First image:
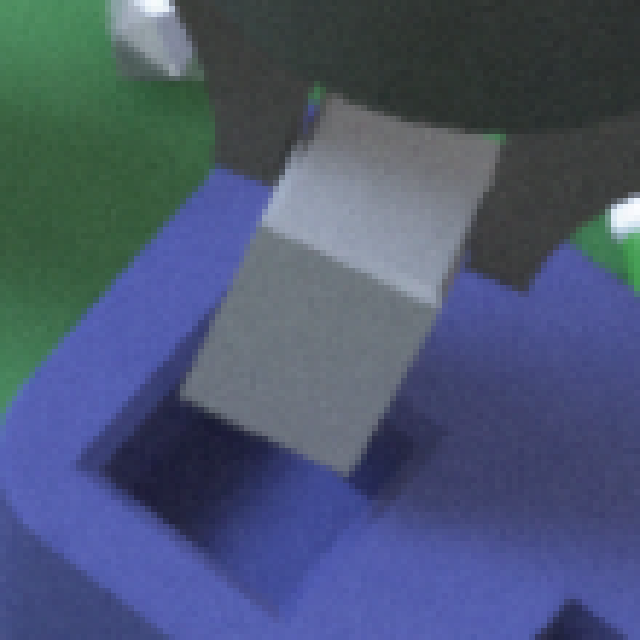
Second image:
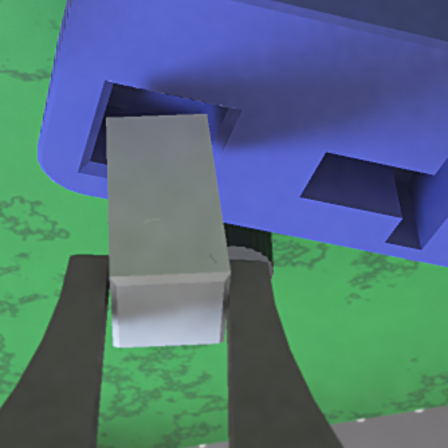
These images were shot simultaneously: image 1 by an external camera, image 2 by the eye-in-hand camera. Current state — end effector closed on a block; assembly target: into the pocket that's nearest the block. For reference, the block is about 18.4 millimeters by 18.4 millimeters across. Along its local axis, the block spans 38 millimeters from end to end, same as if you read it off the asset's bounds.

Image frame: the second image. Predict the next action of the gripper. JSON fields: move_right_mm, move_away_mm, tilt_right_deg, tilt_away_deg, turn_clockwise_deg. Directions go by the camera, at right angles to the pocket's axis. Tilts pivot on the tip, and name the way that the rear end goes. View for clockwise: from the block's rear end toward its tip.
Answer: {"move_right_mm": 0.0, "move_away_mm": 6.3, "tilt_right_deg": -5, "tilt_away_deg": 3, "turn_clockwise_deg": 15}
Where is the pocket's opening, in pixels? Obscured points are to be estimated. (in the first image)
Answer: (261, 450)
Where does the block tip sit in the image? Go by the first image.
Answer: (297, 365)
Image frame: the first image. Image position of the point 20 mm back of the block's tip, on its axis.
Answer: (344, 273)
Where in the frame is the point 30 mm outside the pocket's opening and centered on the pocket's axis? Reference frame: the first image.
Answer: (296, 314)
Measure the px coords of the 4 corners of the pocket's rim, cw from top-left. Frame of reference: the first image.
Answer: (241, 302), (423, 436), (281, 600), (98, 463)
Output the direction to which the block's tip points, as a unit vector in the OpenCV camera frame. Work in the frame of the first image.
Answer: [-0.10, 0.28, 0.95]
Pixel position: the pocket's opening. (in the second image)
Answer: (156, 142)
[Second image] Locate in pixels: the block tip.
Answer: (156, 148)
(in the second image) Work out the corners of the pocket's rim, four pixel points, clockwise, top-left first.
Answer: (112, 89), (229, 114), (195, 189), (88, 168)
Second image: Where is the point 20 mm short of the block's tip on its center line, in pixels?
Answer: (162, 227)
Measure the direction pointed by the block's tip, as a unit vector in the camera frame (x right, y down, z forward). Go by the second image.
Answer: [-0.04, -0.67, 0.74]
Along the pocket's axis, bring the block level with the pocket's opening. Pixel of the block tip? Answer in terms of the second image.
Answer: (157, 120)
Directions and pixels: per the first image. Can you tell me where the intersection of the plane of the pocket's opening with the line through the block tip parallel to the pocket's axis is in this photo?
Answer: (288, 399)
